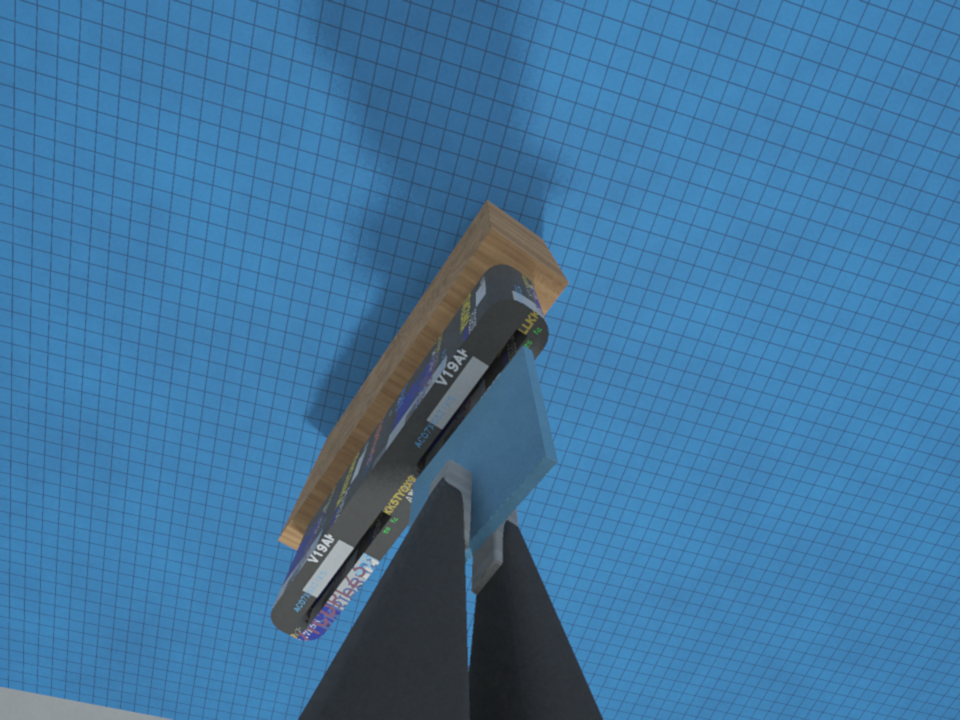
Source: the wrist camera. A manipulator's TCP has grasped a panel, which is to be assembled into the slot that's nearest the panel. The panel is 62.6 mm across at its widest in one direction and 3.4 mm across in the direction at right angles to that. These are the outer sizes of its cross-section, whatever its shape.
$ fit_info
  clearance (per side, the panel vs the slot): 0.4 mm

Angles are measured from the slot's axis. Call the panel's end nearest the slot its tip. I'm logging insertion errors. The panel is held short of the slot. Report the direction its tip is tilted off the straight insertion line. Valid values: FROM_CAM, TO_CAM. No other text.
TO_CAM
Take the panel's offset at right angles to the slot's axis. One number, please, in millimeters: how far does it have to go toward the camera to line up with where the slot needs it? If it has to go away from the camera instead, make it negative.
+1.7 mm
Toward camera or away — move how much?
1.7 mm toward the camera.
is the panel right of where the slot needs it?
yes
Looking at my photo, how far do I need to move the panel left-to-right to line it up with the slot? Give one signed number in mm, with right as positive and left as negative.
-1.3 mm
